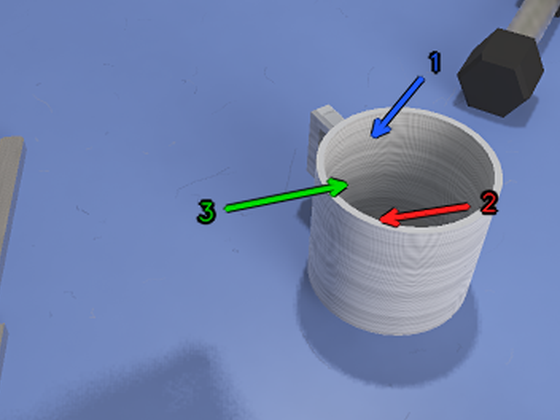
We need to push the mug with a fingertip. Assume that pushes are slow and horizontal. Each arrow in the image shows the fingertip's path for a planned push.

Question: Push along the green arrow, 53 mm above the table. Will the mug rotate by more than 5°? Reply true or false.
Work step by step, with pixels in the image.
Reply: The push goes from [227, 208] to [344, 185].
In the image, it goes mostly right.
The center of mass is at [388, 223]. Projected to the push's height, it's at [393, 193].
The push's line passes above the center of mass.
Pushing right, above the center of mass, turns it clockwise.
Answer: true
